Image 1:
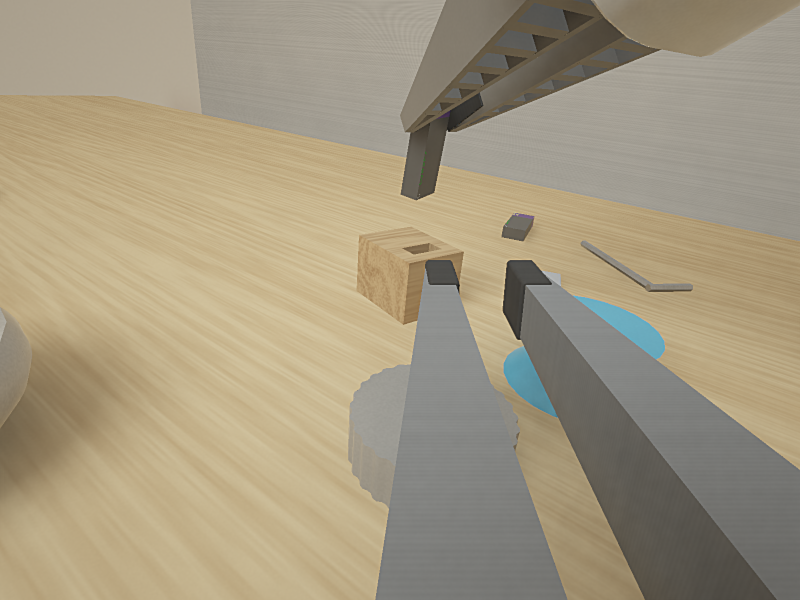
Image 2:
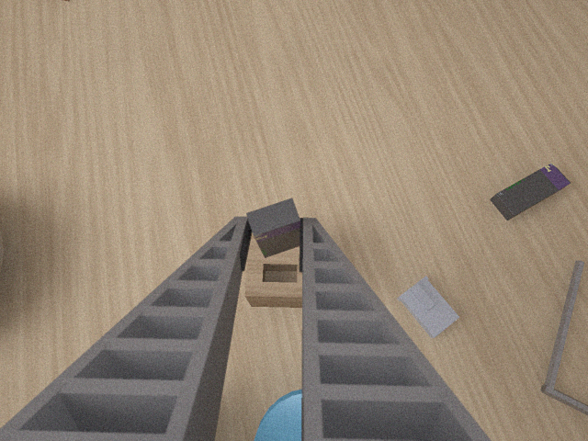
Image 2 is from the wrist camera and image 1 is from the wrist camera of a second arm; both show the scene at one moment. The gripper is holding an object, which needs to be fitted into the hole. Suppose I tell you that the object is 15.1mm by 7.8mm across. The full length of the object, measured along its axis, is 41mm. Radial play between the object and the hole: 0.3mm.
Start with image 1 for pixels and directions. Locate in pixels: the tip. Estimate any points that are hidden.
(417,193)
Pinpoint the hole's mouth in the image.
(422,248)
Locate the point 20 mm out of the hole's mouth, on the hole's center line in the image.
(426,203)
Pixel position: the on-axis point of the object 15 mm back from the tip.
(424,158)
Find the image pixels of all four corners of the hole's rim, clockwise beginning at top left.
(401,248), (429,242), (442,249), (413,254)
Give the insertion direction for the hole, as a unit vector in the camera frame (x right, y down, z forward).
[-0.08, 0.89, 0.45]
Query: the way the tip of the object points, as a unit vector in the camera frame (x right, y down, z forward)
[-0.15, 0.83, 0.53]
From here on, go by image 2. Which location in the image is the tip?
(279,243)
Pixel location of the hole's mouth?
(280,273)
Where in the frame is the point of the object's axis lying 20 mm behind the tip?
(276,232)
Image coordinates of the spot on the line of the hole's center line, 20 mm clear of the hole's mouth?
(278,261)
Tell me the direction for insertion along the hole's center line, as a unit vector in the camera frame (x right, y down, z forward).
[0.00, 0.37, 0.93]
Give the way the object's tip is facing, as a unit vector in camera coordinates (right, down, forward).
[0.01, 0.26, 0.97]
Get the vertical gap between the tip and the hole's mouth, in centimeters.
2.2
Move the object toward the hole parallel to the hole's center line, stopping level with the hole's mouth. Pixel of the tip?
(281,258)
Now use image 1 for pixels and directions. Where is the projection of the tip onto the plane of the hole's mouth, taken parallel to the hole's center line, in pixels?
(412,243)
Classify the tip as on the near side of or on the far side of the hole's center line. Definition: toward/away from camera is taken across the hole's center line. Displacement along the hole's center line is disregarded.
Far side
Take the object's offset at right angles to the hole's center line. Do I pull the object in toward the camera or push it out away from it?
Pull it in toward the camera, 5 mm.
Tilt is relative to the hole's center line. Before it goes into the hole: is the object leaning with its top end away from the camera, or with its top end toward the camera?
toward
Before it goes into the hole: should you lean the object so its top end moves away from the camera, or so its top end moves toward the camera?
away
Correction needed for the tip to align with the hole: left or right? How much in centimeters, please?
0.4 cm right
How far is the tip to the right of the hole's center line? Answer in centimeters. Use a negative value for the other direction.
-0.4
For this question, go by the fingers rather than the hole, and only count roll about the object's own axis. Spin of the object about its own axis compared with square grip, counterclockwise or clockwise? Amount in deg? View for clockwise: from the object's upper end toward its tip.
20 degrees counterclockwise
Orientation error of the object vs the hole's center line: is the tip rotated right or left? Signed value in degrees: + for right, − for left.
-5
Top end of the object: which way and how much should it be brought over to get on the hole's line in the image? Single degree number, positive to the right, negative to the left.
-5°
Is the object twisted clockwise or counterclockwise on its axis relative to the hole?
Counterclockwise
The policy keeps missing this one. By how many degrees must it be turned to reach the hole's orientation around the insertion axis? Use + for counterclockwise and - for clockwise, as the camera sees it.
-20°
